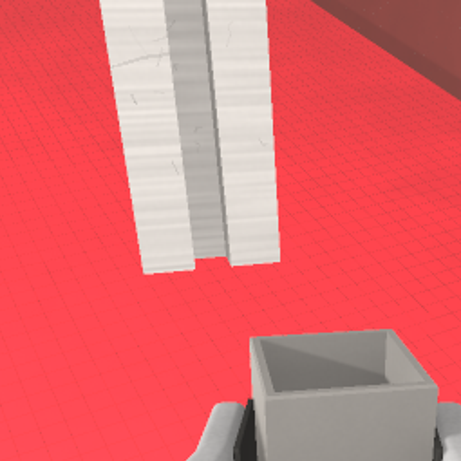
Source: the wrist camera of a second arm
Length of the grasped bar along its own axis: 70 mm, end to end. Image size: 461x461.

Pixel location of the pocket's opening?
(336, 358)
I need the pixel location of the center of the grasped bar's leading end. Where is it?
(205, 250)
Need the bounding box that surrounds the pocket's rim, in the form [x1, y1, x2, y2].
[259, 331, 425, 392]
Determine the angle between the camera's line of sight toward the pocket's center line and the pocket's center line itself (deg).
68
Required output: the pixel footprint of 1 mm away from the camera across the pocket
2.5
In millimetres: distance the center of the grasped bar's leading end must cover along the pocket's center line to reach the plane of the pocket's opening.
13.4 mm
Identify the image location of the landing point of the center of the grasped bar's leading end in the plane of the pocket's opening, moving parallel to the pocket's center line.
(212, 331)
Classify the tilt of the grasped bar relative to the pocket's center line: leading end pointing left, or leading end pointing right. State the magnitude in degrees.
1° right
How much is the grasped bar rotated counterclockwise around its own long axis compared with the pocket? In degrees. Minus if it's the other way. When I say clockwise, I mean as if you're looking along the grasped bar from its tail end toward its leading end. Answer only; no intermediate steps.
4
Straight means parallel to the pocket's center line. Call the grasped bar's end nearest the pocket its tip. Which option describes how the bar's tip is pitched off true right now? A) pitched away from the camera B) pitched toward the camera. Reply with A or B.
A
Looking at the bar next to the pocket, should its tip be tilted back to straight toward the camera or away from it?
Its tip should be tilted back toward the camera.
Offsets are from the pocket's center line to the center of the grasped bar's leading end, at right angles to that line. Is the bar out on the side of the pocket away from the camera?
Yes
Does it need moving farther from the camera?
No.
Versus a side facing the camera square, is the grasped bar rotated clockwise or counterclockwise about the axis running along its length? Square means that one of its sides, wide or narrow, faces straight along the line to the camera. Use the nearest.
Counterclockwise
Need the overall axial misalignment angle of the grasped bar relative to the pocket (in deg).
3
